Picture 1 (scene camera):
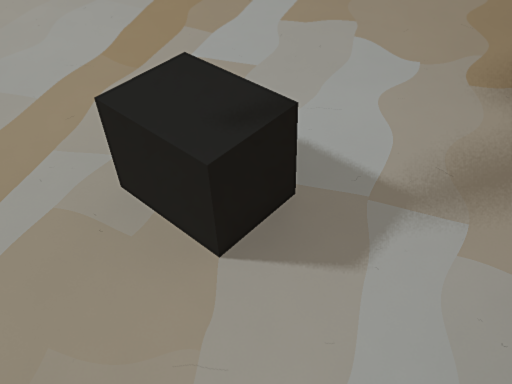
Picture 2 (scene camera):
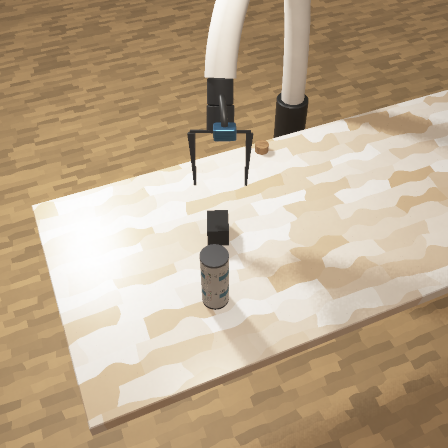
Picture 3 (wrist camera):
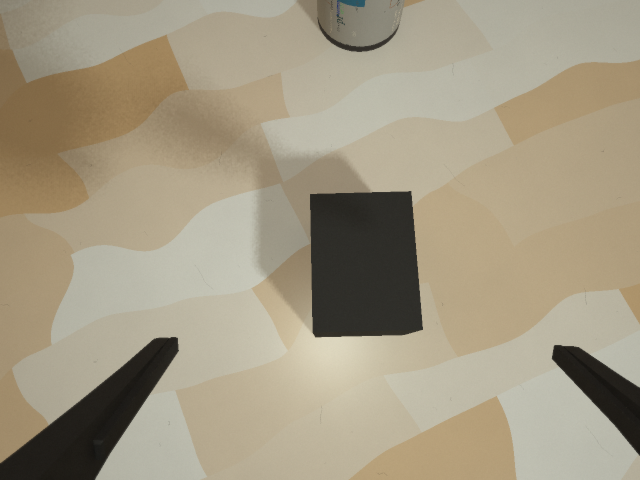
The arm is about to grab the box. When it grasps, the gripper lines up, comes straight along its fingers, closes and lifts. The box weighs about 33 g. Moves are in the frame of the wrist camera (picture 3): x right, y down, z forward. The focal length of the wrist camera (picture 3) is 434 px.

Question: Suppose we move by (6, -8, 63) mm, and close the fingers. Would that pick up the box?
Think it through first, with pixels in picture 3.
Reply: Open fingertips: (243, 287) and (485, 292)
Their height above the table: 53 mm
Way in: clear.
Between the pads: nothing. They close 7 mm short of it.
Answer: No
